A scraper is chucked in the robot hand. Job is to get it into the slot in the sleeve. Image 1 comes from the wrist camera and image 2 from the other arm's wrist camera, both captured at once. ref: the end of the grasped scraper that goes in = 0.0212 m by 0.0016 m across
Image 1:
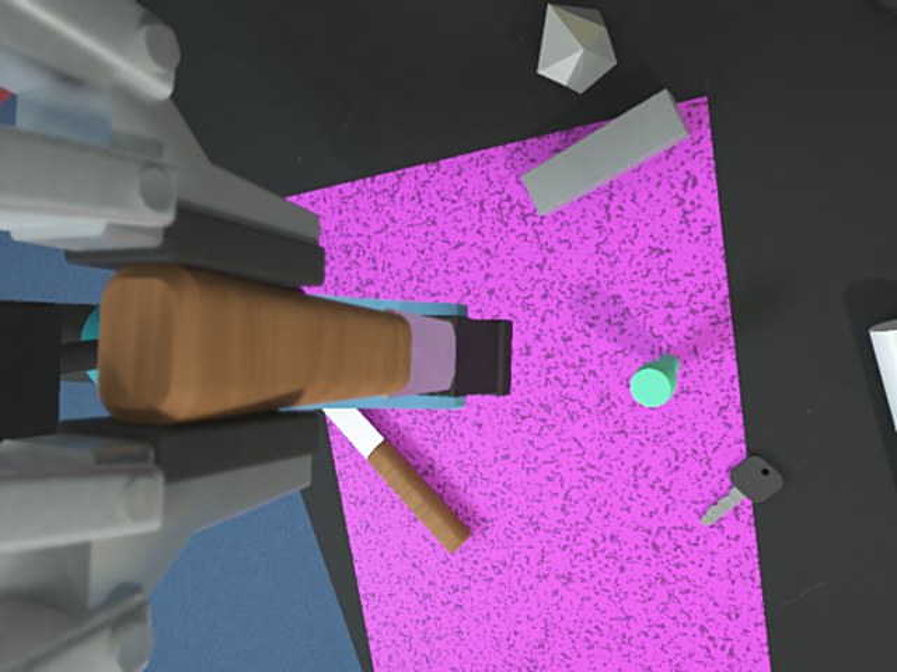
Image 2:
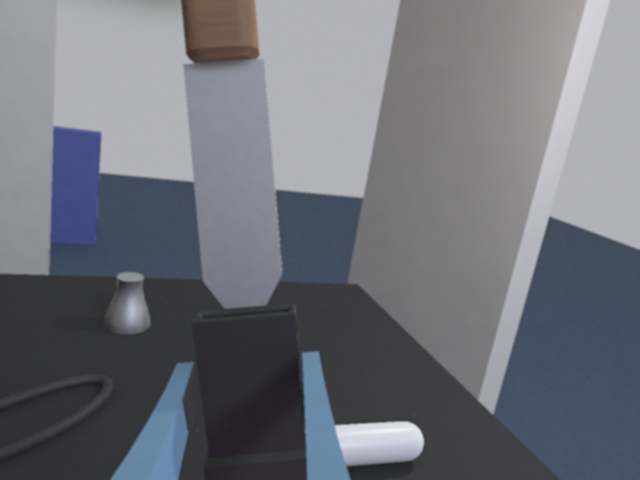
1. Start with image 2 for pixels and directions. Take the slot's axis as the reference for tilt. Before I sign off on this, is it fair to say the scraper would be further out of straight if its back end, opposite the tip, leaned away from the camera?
Yes
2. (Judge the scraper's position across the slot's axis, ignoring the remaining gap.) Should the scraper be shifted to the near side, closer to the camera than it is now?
Yes
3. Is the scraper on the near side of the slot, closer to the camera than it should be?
No
